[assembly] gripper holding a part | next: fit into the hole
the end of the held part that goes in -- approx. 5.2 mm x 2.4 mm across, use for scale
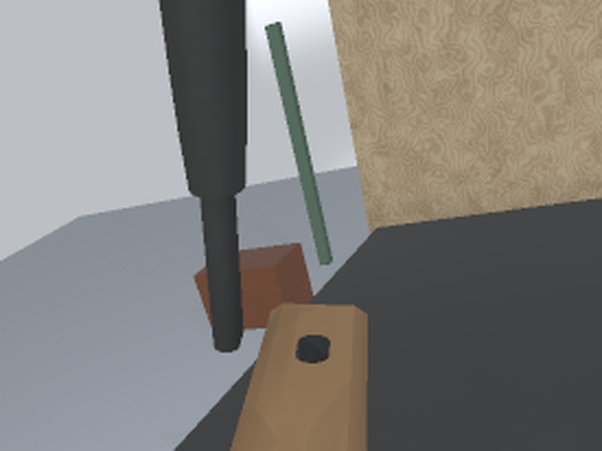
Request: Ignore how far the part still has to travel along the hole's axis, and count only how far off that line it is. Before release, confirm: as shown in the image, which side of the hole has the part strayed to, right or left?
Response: Left
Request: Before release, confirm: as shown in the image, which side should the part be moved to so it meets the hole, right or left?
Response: Right
